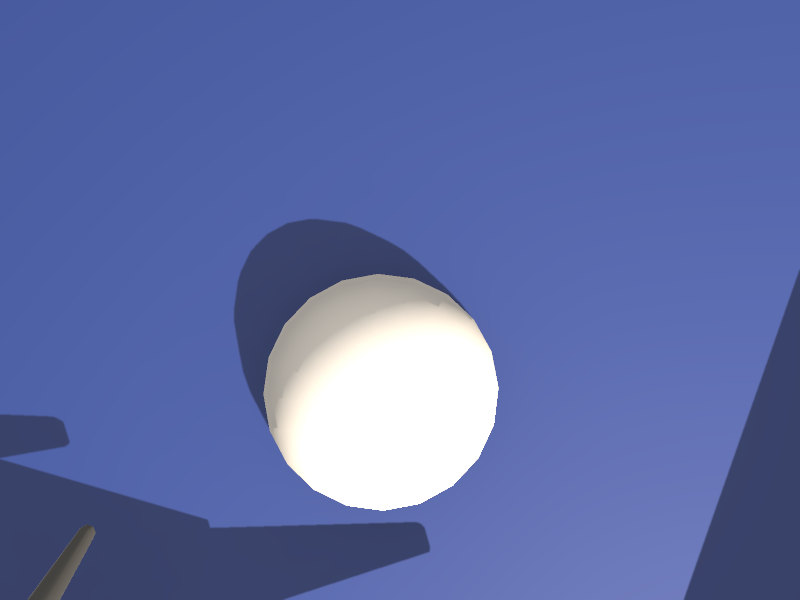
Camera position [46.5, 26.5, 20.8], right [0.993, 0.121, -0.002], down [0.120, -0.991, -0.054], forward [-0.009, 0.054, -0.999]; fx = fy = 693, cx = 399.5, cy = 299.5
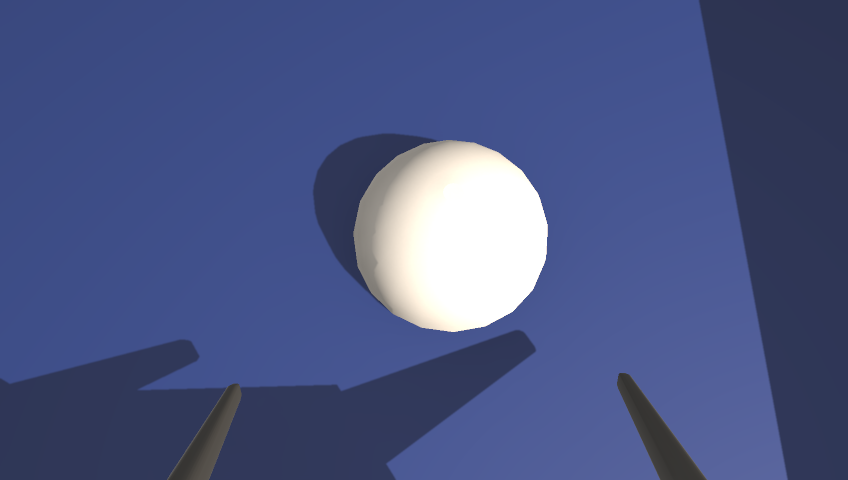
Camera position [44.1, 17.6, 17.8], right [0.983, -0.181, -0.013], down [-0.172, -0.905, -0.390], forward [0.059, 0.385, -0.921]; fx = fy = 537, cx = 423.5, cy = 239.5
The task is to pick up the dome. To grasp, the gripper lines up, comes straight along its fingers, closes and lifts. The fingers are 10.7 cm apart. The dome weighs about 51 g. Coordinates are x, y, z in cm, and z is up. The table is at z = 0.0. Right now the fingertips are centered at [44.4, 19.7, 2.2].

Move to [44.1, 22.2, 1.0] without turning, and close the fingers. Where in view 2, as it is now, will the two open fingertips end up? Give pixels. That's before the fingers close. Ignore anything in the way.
[239, 318] and [572, 309]

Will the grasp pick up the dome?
No.

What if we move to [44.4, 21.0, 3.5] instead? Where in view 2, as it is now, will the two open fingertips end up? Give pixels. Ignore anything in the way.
[222, 336] and [618, 325]
